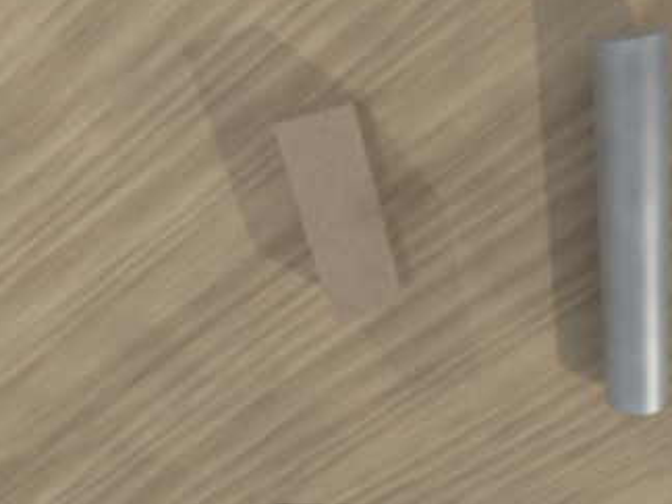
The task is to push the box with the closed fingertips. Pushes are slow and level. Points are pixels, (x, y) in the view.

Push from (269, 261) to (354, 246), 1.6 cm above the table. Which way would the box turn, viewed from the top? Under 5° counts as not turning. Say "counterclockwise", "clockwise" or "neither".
counterclockwise
